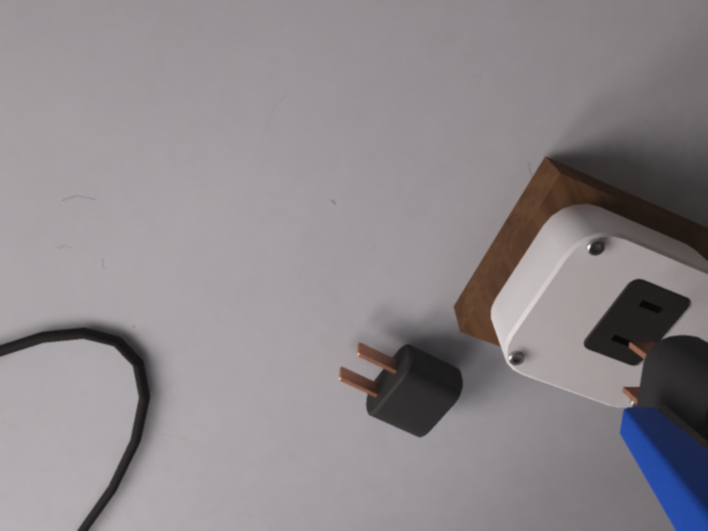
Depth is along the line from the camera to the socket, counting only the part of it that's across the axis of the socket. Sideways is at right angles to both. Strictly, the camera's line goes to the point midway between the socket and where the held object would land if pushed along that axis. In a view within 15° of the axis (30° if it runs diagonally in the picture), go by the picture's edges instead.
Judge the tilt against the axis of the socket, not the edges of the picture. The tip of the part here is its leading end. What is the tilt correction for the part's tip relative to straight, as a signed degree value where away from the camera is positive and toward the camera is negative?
-11°

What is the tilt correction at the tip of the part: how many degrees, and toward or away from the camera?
11° toward the camera

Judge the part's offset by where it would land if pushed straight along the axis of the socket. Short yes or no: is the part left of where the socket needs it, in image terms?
Yes

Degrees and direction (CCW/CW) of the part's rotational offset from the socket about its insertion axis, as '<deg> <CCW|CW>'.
21 CCW

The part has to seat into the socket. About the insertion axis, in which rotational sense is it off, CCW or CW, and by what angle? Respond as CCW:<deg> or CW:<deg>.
CCW:21

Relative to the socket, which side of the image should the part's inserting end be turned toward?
Right

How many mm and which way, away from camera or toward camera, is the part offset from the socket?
1.4 mm away from the camera.
